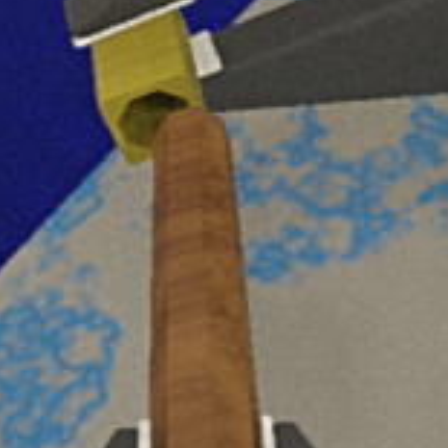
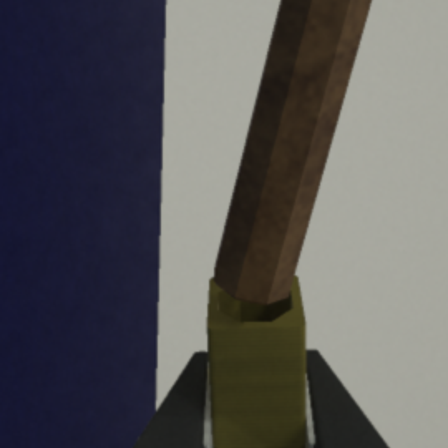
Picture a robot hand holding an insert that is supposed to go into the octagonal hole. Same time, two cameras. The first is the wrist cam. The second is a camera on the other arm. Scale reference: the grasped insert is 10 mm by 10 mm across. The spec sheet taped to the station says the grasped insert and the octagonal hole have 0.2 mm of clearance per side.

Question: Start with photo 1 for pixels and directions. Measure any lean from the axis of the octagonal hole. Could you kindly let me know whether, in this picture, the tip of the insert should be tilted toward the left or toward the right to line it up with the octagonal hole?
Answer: The tip should be tilted toward the left.

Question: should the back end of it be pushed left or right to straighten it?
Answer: right

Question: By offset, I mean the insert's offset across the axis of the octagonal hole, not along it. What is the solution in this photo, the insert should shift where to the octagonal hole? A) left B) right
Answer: A

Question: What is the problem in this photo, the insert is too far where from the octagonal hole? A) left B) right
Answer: B

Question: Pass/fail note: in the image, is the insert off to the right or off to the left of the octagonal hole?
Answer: Off to the right

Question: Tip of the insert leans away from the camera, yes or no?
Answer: Yes
